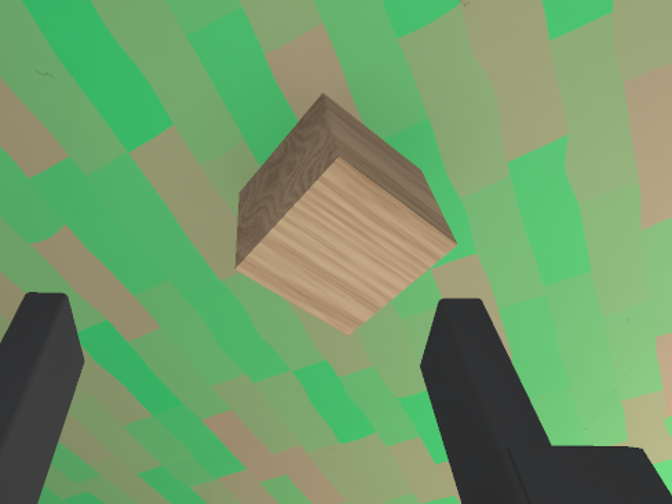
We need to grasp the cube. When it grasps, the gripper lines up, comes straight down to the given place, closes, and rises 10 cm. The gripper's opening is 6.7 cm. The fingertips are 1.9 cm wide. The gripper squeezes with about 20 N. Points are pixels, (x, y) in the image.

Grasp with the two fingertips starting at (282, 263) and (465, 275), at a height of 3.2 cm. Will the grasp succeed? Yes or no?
No
